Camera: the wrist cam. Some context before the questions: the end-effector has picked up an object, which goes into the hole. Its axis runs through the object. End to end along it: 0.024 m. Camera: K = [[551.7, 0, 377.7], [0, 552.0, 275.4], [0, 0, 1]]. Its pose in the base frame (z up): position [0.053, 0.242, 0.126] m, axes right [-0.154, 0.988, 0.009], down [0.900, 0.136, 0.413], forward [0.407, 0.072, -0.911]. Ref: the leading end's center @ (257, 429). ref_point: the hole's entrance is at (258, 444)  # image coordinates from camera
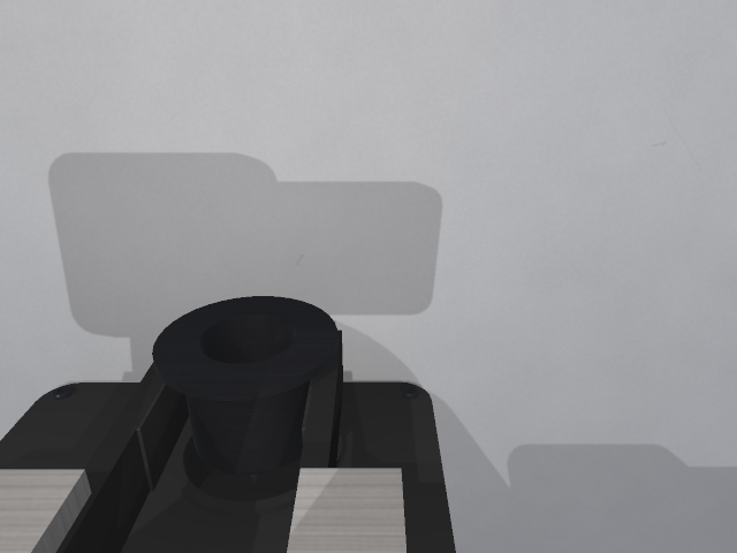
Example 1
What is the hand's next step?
It's lined up and straight, so slide it straight in.
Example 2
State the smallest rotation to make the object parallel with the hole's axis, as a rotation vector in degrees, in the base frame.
[0, -1, 0]
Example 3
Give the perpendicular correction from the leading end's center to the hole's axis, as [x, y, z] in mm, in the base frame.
[0.0, 0.1, 1.0]
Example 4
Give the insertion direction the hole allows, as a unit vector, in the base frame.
[0.99, 0.15, 0.00]
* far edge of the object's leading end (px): (253, 392)
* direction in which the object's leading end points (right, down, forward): [-0.01, 0.91, 0.42]
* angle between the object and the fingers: 89°
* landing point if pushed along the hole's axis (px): (259, 441)
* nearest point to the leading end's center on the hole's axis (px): (257, 432)
